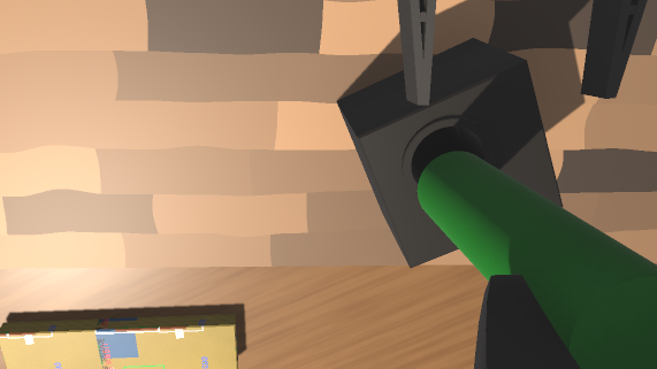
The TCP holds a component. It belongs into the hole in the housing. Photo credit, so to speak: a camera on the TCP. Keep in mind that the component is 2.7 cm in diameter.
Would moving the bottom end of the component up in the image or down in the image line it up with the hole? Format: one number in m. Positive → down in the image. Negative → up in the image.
-0.007
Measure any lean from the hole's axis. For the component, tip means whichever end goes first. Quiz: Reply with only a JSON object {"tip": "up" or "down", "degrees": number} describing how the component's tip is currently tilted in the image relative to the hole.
{"tip": "down", "degrees": 6}
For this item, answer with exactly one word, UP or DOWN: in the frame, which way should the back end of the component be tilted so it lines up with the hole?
DOWN
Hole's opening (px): (447, 161)
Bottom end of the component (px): (454, 187)
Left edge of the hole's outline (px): (411, 162)
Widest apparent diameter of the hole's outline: 76 px
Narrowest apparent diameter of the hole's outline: 65 px
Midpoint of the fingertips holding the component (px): (574, 280)
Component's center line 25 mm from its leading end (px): (479, 208)
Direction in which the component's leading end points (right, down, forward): [-0.02, -0.36, 0.93]
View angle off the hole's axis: 27 deg
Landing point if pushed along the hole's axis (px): (446, 178)
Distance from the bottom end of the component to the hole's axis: 0.007 m
